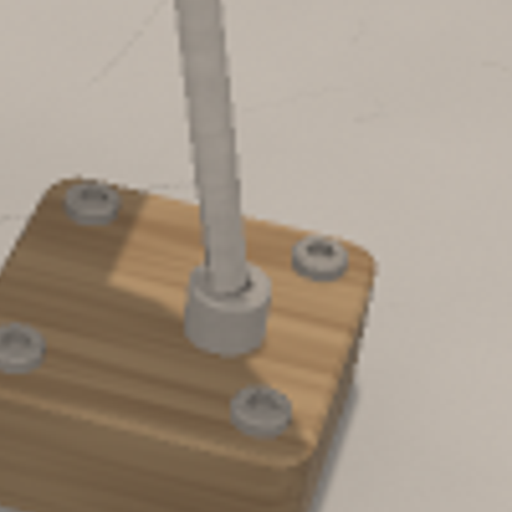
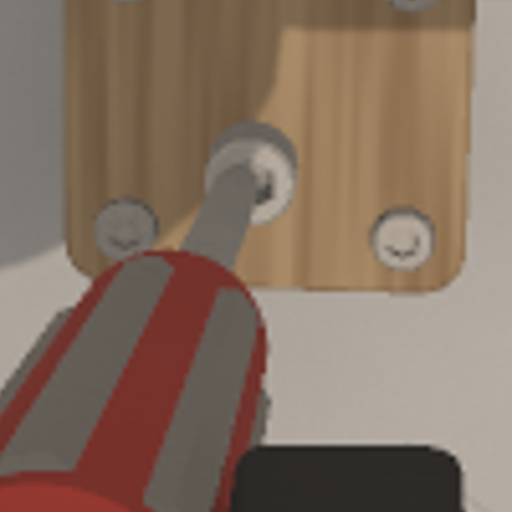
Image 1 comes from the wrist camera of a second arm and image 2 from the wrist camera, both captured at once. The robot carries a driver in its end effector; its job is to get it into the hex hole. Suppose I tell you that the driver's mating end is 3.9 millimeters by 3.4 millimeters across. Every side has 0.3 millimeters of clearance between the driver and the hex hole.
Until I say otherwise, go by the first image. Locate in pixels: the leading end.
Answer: (228, 282)

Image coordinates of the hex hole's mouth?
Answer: (231, 281)

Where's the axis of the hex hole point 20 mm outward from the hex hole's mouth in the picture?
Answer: (258, 97)

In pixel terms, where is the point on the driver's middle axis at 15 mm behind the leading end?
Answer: (212, 140)

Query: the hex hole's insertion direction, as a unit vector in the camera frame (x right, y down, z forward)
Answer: [-0.06, 0.73, 0.68]

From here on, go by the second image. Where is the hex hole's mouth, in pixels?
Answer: (249, 184)

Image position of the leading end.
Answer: (238, 185)

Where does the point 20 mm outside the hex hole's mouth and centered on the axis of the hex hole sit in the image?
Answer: (236, 265)

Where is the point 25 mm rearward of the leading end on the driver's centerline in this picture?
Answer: (223, 219)

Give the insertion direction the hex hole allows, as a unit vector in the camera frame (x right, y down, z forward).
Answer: [-0.01, -0.25, 0.97]

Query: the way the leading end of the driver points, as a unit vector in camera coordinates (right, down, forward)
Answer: [-0.03, -0.04, 1.00]

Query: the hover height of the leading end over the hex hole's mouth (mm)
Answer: 0.5

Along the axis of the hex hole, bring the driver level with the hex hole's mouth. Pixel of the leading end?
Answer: (238, 183)

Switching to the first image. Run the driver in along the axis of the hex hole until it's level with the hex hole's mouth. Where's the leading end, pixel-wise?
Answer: (227, 286)

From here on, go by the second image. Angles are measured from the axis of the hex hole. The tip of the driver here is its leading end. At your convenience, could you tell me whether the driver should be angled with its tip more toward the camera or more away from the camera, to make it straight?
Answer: Toward

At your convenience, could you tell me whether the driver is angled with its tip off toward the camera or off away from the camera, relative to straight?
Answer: Away

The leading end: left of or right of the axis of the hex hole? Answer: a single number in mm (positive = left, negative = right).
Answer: 1.0

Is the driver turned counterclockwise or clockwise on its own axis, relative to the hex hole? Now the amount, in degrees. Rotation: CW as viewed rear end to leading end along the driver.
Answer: Unclear from this view: probably between 4° clockwise and 24° counterclockwise. I'd look again from closer, or from another side.

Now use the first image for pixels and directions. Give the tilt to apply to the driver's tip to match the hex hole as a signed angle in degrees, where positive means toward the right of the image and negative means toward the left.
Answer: -12°

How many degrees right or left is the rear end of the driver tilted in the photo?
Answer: 12° left.
